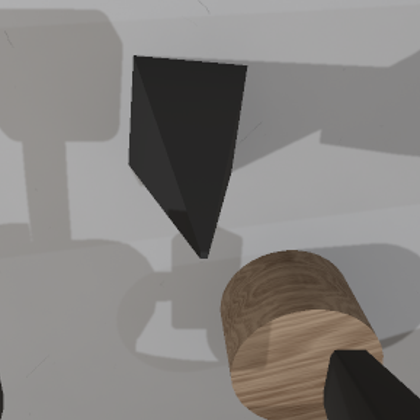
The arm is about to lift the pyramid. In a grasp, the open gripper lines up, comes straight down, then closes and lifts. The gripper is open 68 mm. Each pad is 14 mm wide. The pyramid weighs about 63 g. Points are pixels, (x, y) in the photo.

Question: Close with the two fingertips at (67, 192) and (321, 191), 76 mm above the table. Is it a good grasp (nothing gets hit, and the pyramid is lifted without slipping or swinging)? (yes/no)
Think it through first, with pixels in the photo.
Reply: Way in: clear.
The fingers overlap it by 31 mm from their tips.
Width at the pads: 14 mm
Once gripped, the pads press on it about 10° from head-on.
Weight: about 63 g
Center of mass: (188, 139), 0 mm horizontally from the middle of where it's gripped
The pads can hold that.
Answer: yes
